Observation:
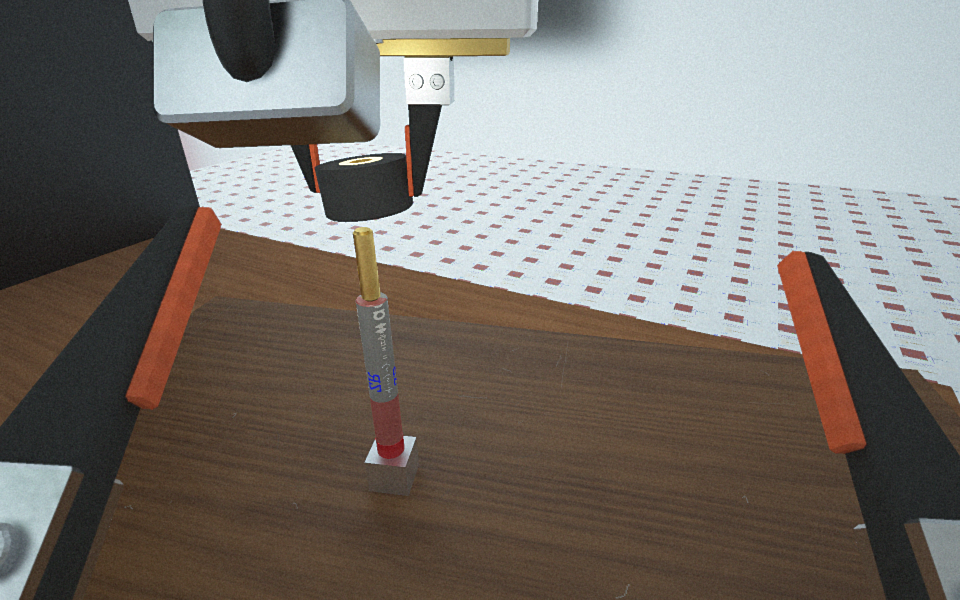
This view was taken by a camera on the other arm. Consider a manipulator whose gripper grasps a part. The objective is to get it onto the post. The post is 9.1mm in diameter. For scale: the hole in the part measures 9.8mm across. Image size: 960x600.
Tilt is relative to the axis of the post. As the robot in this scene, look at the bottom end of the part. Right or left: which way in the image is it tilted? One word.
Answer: right
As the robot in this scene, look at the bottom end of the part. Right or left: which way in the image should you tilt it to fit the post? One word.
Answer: left
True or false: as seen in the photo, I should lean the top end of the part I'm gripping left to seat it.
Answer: False
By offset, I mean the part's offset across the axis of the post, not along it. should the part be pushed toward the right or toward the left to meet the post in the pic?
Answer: toward the left
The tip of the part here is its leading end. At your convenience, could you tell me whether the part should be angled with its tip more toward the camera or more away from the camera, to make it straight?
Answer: Away
